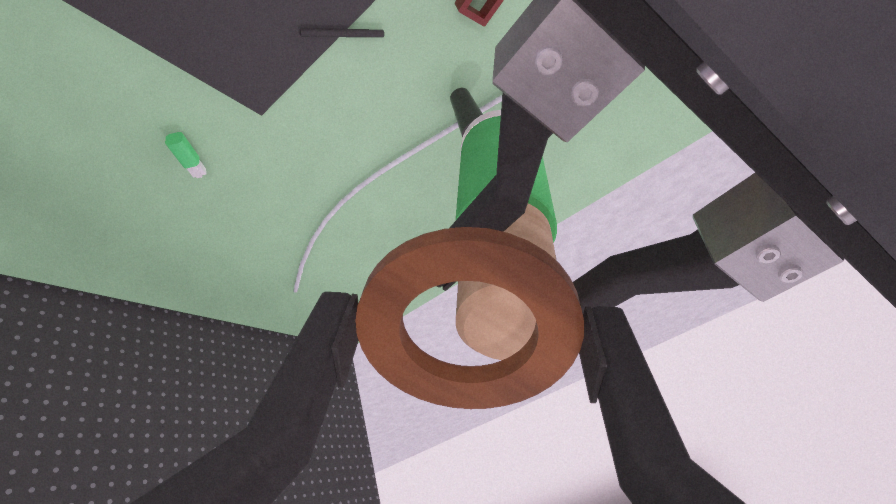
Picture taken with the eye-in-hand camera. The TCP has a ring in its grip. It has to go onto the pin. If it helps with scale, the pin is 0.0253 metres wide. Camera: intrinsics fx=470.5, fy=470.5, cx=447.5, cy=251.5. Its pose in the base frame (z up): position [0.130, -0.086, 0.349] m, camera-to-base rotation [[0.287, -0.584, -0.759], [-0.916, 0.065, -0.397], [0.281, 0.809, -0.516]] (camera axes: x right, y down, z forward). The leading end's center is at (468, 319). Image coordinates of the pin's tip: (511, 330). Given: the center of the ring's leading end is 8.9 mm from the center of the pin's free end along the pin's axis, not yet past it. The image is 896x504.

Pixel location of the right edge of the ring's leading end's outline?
(579, 319)

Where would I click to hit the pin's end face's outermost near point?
(511, 295)

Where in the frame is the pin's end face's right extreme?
(559, 330)

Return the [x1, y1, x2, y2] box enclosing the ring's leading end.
[361, 226, 579, 391]

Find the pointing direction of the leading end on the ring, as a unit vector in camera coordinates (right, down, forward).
[0.06, -0.56, 0.83]

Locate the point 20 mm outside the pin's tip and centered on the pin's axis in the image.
(515, 409)

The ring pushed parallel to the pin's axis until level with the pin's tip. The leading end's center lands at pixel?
(469, 288)

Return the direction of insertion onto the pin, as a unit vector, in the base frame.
[-0.22, -0.41, -0.89]

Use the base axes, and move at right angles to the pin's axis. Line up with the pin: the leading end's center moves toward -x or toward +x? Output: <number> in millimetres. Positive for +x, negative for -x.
-8.5

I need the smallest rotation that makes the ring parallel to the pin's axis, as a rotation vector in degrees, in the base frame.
[1, -4, 1]

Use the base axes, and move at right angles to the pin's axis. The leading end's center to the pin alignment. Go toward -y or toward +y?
-y

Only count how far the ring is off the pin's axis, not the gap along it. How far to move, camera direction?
12.9 mm away from the camera.

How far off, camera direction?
12.9 mm too close to the camera.

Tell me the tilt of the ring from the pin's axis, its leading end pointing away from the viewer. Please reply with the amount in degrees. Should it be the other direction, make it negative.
4

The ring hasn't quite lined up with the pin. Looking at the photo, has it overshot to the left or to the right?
It has overshot to the left.

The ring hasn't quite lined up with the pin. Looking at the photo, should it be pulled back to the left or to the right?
It should be pulled back to the right.

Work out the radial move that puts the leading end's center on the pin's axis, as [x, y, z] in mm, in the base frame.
[-8.5, -11.0, 7.1]
